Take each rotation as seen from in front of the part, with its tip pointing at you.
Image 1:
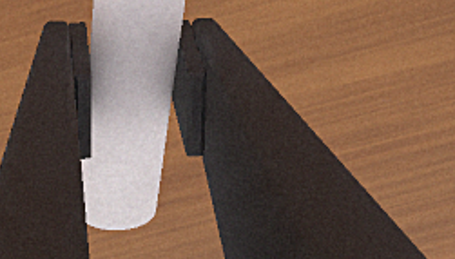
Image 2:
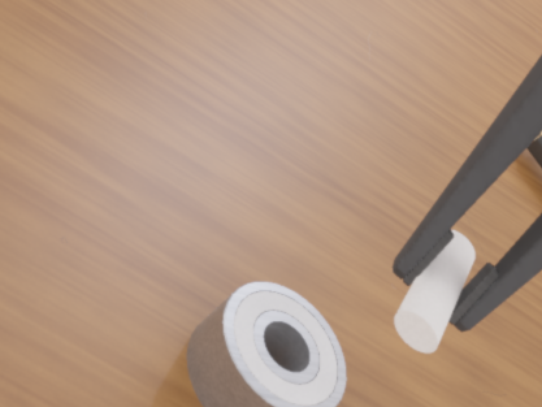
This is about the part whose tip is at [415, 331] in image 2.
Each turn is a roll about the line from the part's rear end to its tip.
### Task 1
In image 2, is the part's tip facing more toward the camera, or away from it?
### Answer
Toward
